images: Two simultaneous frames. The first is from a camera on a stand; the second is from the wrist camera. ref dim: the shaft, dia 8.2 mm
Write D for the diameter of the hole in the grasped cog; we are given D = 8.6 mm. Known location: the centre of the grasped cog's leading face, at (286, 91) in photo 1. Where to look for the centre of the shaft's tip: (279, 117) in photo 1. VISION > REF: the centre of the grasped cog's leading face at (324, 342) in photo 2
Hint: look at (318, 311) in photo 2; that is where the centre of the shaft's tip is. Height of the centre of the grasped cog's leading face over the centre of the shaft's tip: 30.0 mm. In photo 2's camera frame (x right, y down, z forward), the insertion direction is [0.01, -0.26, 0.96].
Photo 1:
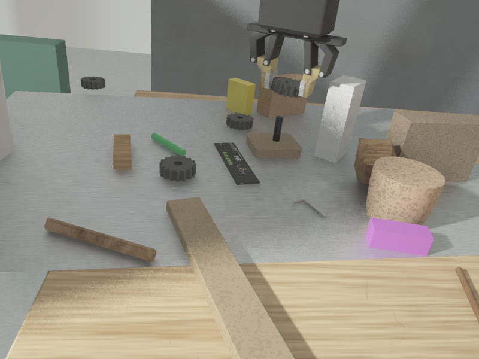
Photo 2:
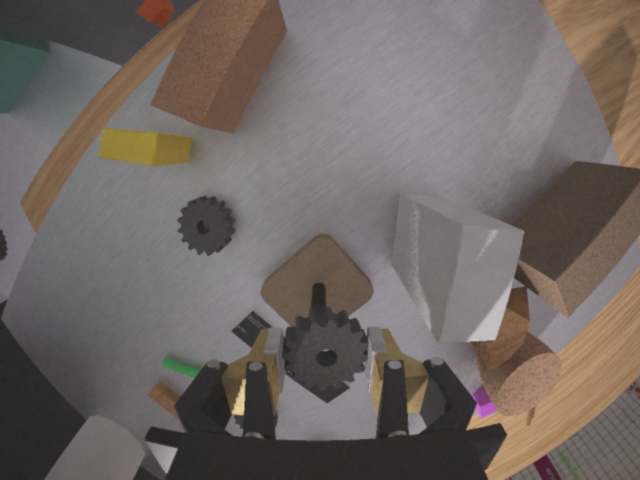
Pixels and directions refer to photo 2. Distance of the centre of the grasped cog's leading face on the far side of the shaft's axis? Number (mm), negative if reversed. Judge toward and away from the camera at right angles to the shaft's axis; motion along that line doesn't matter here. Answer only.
-0.9
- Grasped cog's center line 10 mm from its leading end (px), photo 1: (288, 82)
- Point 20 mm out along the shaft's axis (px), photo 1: (282, 100)
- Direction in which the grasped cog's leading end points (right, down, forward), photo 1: [-0.18, 0.84, 0.51]
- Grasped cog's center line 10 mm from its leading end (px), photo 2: (326, 356)
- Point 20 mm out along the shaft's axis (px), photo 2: (317, 332)
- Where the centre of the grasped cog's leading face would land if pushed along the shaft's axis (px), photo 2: (324, 310)
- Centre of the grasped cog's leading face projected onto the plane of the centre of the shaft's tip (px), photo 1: (282, 117)

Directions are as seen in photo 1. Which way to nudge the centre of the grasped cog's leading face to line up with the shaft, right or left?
Left

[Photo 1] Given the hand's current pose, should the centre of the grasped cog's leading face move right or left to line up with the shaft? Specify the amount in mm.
3.0 mm left
